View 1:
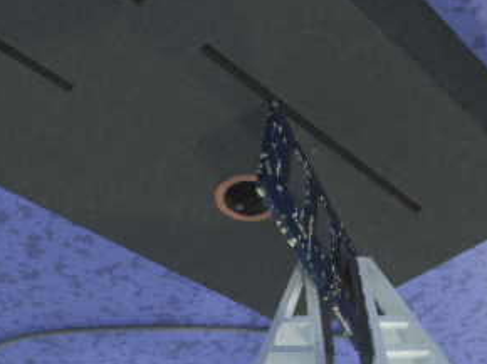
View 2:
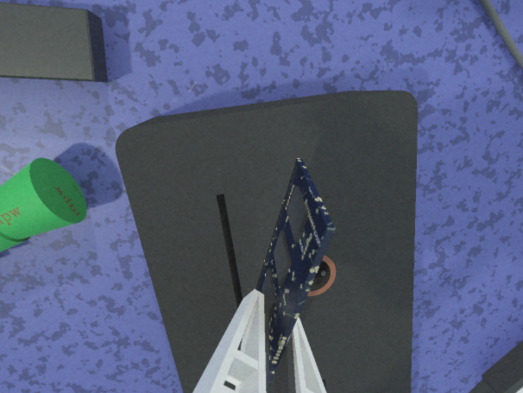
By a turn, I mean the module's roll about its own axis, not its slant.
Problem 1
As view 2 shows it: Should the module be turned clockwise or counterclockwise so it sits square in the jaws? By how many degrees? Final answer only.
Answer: clockwise, 27.0 degrees
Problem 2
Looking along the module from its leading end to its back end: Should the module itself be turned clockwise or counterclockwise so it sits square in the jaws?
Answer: counterclockwise
